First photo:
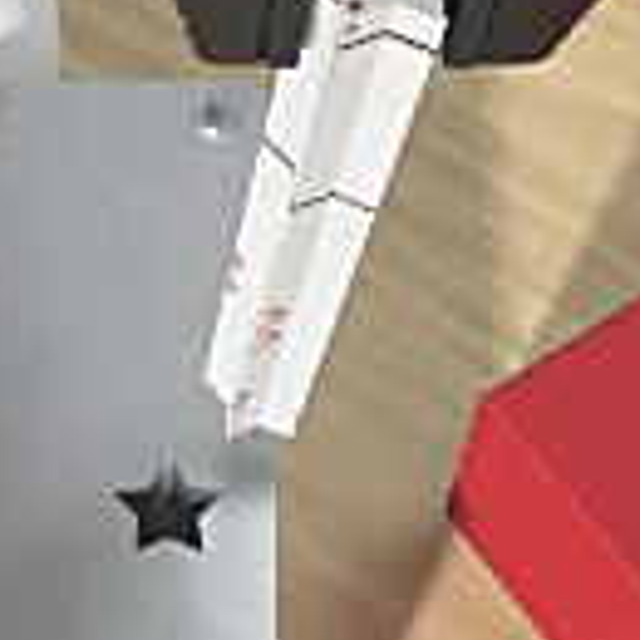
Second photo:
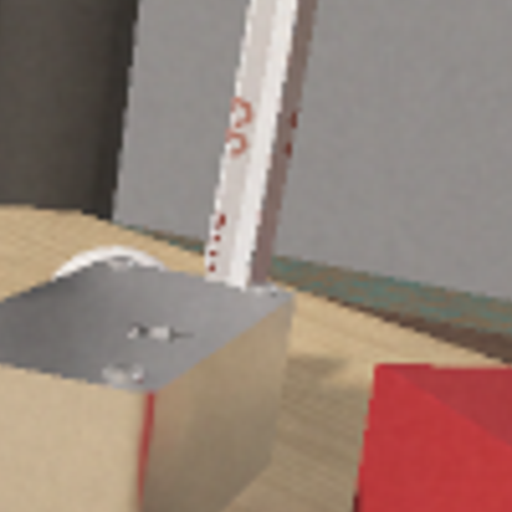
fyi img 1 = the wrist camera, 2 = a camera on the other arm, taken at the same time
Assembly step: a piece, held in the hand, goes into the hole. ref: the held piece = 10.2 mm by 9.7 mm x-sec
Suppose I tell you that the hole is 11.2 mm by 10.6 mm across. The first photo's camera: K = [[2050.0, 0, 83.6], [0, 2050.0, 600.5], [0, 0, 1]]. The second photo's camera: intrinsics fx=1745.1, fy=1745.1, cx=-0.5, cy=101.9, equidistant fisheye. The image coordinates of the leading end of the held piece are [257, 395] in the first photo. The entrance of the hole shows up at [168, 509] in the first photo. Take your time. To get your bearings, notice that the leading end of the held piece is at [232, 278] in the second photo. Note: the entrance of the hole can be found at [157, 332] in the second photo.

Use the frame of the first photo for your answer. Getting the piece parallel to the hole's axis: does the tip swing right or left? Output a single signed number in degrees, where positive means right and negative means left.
4.5
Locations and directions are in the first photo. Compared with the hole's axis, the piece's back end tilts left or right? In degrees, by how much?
right, 4.5°
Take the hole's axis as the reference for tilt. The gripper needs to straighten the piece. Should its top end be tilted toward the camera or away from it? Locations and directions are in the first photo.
away
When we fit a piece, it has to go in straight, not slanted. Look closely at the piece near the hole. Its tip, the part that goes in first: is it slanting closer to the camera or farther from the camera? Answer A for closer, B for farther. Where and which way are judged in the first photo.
B
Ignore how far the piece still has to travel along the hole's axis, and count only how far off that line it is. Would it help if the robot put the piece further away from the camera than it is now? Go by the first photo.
No
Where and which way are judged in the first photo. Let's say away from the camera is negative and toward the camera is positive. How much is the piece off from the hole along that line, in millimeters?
-8.7 mm
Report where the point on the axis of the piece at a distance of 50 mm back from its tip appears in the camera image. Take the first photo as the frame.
[337, 139]
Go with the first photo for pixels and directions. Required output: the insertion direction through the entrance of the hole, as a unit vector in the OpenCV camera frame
[0.03, 0.38, 0.92]
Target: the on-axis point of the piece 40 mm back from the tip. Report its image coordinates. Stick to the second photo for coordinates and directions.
[277, 26]
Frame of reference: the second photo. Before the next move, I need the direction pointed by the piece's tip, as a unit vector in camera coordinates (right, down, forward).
[-0.14, 0.97, 0.22]
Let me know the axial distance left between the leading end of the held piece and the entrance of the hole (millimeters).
8.8 mm
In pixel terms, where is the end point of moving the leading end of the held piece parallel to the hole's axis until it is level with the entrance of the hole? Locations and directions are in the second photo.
[225, 333]
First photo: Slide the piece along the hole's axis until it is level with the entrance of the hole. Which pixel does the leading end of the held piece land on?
[253, 436]
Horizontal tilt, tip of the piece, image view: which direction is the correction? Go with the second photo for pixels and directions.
Right
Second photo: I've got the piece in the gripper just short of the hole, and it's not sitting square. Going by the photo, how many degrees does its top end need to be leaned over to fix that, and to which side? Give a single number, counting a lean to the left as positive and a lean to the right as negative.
2.6°
